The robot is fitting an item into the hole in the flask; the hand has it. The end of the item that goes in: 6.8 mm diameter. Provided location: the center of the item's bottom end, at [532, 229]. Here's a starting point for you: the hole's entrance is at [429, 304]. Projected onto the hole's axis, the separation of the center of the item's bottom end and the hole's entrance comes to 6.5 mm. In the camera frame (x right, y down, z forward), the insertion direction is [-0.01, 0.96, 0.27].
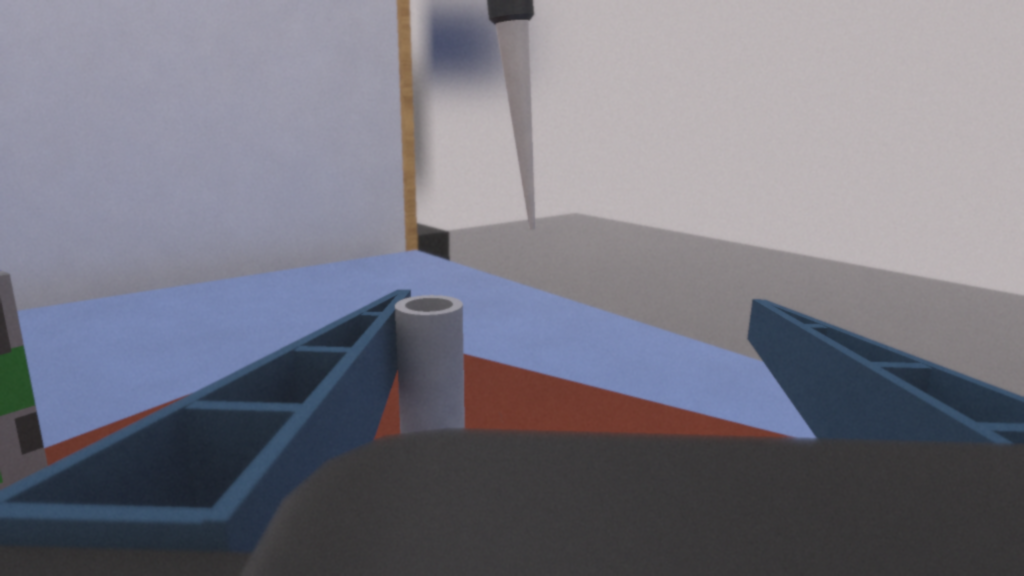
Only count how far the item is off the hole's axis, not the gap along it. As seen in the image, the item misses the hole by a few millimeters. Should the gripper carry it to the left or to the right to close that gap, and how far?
To the left, 20.0 mm

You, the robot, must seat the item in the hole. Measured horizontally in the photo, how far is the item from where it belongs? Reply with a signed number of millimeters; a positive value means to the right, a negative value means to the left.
+20.0 mm

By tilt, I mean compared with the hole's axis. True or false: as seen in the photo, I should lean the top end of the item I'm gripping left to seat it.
False

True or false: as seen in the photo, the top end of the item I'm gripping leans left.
True

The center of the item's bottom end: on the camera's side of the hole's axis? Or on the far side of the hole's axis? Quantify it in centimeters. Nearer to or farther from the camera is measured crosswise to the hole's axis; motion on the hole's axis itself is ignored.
Far side, 3.54 cm

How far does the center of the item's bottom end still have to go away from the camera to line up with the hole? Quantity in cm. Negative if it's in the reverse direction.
-3.54
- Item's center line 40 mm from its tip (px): [513, 37]
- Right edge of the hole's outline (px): [453, 304]
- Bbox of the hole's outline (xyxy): [405, 297, 453, 311]
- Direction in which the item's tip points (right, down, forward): [0.11, 0.96, 0.27]
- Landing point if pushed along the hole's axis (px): [532, 257]
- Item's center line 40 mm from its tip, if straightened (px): [535, 36]
